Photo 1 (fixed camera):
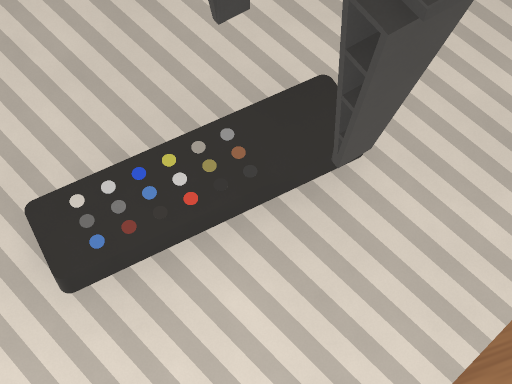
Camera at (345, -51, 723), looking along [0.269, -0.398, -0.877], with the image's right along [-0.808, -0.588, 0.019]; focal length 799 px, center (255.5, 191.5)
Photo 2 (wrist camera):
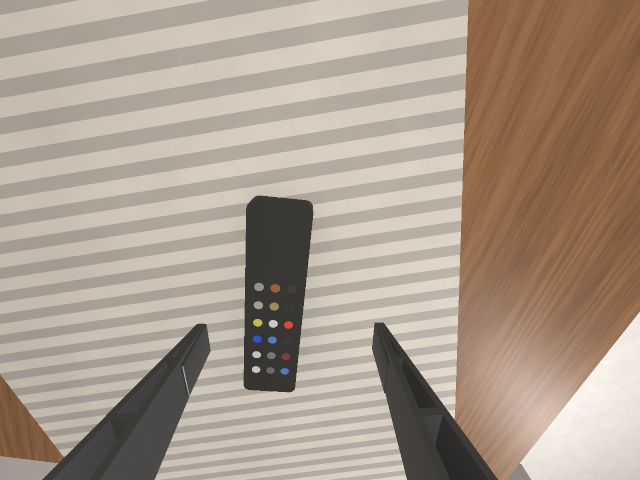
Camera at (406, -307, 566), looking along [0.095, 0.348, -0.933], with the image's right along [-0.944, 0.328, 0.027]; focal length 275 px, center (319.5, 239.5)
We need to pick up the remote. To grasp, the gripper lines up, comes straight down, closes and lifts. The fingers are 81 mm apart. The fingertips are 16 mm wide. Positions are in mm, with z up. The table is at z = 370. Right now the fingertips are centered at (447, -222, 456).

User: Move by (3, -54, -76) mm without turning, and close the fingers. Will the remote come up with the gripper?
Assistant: Yes

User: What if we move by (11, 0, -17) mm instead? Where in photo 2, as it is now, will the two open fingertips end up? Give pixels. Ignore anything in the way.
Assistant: (201, 321) and (348, 320)

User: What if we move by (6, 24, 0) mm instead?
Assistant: (219, 374) and (373, 372)

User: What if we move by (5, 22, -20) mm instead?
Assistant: (230, 344) and (367, 342)

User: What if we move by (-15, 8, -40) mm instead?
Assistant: (258, 296) and (386, 295)
